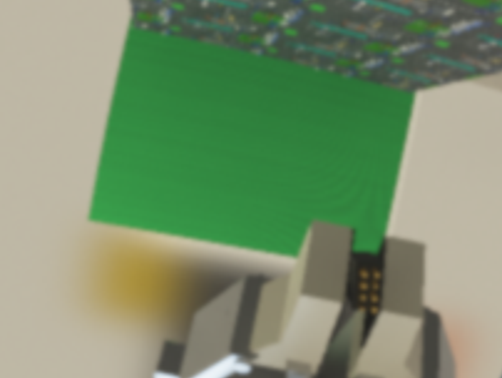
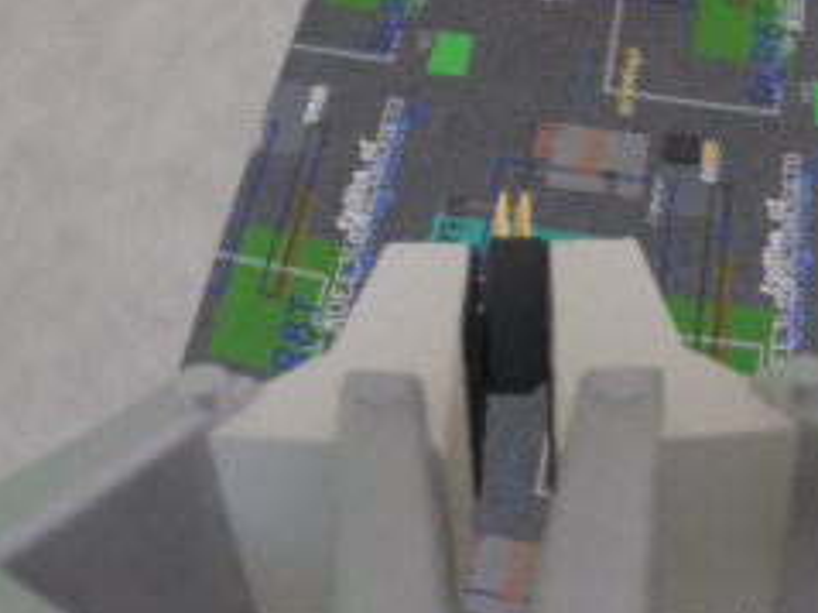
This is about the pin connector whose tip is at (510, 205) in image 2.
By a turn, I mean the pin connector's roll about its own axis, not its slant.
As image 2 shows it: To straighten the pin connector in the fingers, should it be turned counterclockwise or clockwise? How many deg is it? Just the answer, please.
counterclockwise, 9 degrees
